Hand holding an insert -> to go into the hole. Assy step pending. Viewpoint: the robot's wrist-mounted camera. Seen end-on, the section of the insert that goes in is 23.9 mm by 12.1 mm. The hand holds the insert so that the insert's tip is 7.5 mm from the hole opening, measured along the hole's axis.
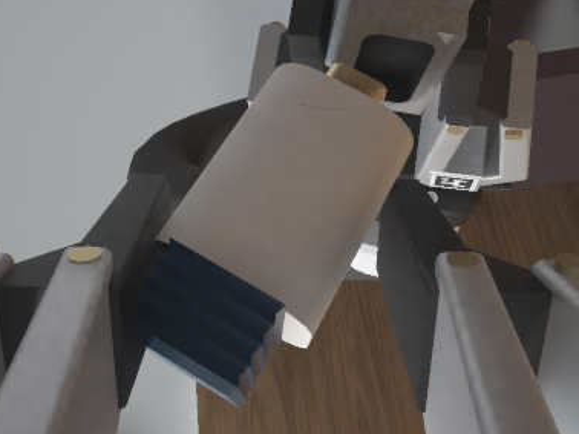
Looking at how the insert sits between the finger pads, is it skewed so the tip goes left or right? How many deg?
right, 30 degrees
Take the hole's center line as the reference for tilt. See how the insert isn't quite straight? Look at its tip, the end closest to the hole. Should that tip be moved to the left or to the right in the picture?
Left
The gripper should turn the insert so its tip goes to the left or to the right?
So the tip goes to the left.
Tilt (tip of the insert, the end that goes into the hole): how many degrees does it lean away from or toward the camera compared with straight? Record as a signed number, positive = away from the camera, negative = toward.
3°
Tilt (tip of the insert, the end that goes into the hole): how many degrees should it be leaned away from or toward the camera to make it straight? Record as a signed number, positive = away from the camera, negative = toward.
-3°
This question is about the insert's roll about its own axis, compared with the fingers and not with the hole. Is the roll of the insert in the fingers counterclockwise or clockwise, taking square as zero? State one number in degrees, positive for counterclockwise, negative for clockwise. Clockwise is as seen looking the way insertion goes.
0
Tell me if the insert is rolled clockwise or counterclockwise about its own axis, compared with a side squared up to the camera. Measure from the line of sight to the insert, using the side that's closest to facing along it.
counterclockwise
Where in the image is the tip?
(354, 100)
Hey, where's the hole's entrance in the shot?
(388, 71)
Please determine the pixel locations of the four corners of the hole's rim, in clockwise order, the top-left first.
(365, 31), (439, 44), (407, 104), (345, 94)
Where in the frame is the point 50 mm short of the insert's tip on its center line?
(227, 307)
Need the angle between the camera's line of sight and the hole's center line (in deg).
60 degrees
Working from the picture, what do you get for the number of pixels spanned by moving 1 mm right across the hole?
4.8
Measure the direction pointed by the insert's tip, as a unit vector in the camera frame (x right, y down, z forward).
[0.50, -0.81, 0.31]
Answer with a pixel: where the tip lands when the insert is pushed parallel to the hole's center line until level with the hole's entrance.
(358, 68)
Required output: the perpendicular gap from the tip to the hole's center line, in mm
6.2 mm
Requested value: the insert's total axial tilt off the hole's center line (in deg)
21 degrees
